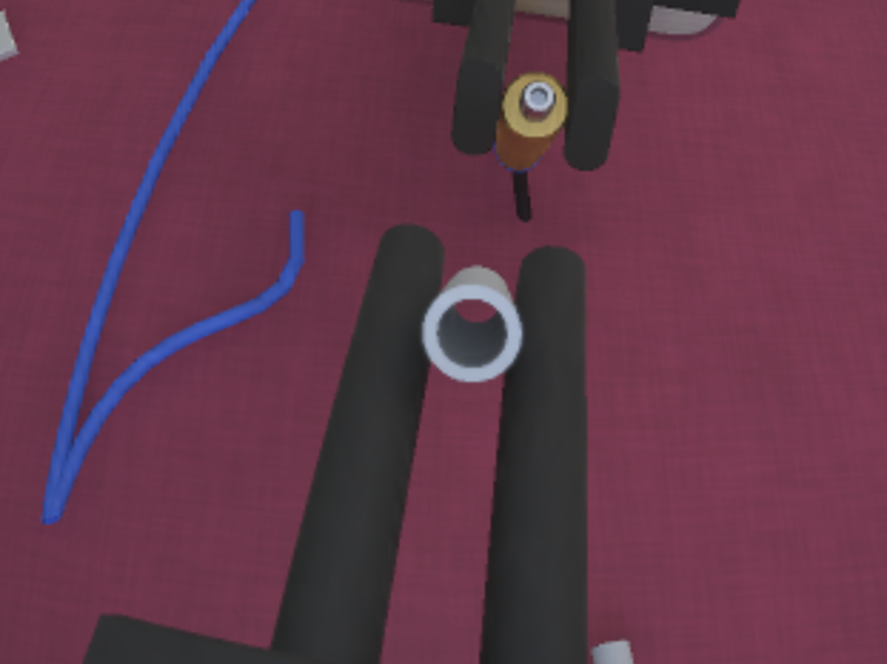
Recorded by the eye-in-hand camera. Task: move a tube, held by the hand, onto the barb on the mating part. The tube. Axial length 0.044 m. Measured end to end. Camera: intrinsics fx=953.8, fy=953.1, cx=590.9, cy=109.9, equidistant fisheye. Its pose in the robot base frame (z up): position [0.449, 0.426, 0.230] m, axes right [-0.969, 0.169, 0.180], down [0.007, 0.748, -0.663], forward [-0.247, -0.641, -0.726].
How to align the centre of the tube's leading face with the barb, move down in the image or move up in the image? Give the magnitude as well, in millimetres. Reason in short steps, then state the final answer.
Leading end at (477, 299), barb at (539, 96)
Gap along the axis ≈ 23.2 mm
Pushed straight on, it lands at (478, 288)
Its miss has a component of 193.8 px down in the image
Scale that way ≈ 6.21 px/mm
Offset = 193.8 / 6.21 = 31.2 mm
So: up, 31.2 mm
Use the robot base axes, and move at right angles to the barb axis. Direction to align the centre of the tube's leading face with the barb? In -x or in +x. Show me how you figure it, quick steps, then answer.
Move right ≈ 9.6 mm, along [-0.99, 0.11, 0.09]
Move down in the image ≈ -31.2 mm, along [0.04, 0.82, -0.57]
x: 9.6 × -0.99 + -31.2 × 0.04 = -10.8 mm
So: -x
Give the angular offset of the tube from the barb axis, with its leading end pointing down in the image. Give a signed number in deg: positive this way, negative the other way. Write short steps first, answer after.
Leading end at (477, 299)
30 mm back along its center line: (474, 319)
If it were straight, that would be at (474, 319)
The difference has a component of 0.0 px up in the image
At about 9.45 px/mm, that's 0.0 / 9.45 = 0.0 mm
Its back end leans asin(0.0 / 30) = 0° that way
So: 0
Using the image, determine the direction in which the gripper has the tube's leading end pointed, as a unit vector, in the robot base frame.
[-0.14, -0.56, -0.82]
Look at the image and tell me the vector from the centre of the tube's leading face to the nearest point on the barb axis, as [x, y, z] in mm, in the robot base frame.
[-10.7, -24.7, 18.5]
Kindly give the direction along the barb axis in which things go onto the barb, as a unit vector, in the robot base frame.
[-0.14, -0.56, -0.82]
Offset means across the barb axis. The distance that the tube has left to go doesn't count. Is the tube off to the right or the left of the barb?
It's off to the left.
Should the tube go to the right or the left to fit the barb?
It should go to the right.
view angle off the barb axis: 9°
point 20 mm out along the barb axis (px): (546, 76)
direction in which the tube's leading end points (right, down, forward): [-0.11, 0.13, 0.99]
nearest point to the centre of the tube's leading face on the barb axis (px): (548, 72)
